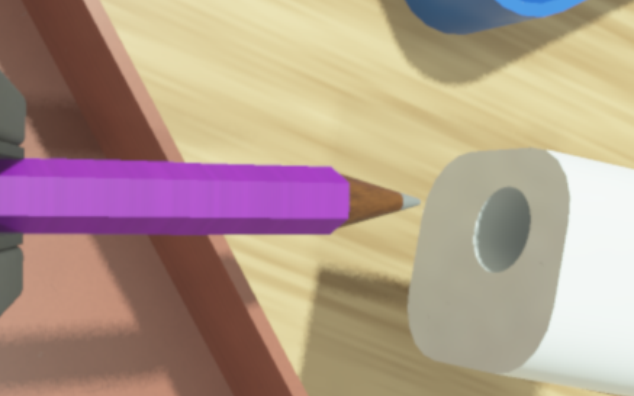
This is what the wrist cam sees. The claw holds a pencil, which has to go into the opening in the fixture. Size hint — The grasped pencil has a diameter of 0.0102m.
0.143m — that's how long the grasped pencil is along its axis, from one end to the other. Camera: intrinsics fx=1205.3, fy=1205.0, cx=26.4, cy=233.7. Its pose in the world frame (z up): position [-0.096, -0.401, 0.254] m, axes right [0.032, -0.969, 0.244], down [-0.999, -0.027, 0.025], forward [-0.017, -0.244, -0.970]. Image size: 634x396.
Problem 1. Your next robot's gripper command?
Tilt the pencil's tail end 9° toward the top of the picture and 8° to the far side, pivoting on its leading end. Move the pencil 1.6 mm toward the bottom of the picture and 1.4 mm to the far side. Then slide it straight in.
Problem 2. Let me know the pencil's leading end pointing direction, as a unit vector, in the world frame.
[0.02, -0.99, -0.11]
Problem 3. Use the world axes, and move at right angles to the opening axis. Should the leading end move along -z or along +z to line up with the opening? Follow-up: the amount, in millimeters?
-z, 1.6 mm
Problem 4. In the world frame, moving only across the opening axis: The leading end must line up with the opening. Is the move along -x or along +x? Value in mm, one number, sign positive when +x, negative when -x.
-1.4
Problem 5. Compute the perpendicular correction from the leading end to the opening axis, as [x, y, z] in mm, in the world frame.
[-1.4, 0.2, -1.6]
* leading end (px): (418, 202)
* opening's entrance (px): (501, 229)
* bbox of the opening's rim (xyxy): [474, 186, 530, 272]
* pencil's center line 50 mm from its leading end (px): (121, 197)
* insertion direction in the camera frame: [0.95, 0.18, 0.24]
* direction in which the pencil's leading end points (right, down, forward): [0.94, 0.00, 0.35]
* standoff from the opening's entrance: 16.2 mm
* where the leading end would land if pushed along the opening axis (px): (509, 221)
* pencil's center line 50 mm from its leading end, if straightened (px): (111, 138)
